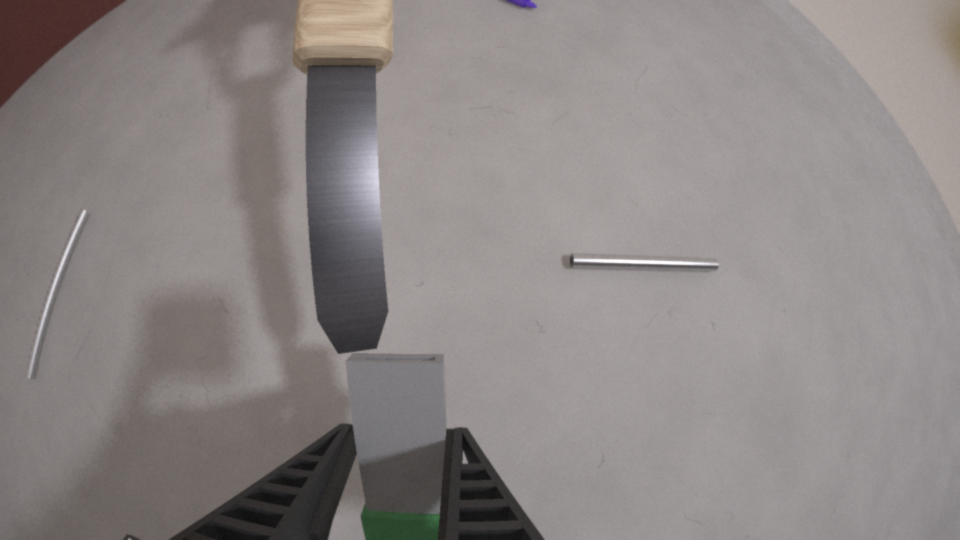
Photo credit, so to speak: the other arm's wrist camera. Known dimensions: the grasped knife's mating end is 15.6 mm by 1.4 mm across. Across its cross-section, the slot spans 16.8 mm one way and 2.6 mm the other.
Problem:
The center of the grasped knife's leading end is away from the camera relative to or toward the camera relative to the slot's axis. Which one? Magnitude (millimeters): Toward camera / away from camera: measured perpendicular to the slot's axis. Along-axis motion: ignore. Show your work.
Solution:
Tip at [357, 351], slot at [395, 357]
Gap along the axis ≈ 0.4 mm
Pushed straight in, it lands at [357, 352]
Its miss has a component of 7.3 px away from the camera
Scale that way ≈ 1.4 px/mm
Offset = 7.3 / 1.4 = 5.2 mm
Answer: 5.2 mm away
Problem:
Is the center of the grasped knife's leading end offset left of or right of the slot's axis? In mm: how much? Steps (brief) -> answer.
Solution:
Tip at [357, 351], slot at [395, 357]
Gap along the axis ≈ 0.4 mm
Pushed straight in, it lands at [357, 352]
Its miss has a component of 37.1 px left
Scale that way ≈ 4.65 px/mm
Offset = 37.1 / 4.65 = 8.0 mm
Answer: 8.0 mm left
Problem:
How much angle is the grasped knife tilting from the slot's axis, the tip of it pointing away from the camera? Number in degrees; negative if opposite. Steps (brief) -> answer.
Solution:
If it were straight, the grasped knife would be seen about 73° from end-on
It's seen about 75° from end-on
Its tail end leans 75 - 73 = 2° away from the camera, so its tip points toward the camera
Answer: -2
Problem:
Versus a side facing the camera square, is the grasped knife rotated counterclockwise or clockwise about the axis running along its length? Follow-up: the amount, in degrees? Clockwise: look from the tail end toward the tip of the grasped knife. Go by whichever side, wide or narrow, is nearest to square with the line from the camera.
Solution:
5° counterclockwise
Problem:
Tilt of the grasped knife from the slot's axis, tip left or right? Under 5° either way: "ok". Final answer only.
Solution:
ok
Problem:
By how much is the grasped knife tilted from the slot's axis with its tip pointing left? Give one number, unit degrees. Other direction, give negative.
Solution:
-3
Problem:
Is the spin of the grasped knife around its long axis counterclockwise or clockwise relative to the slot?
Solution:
Counterclockwise
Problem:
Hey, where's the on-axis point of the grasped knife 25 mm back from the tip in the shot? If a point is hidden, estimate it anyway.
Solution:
[345, 235]
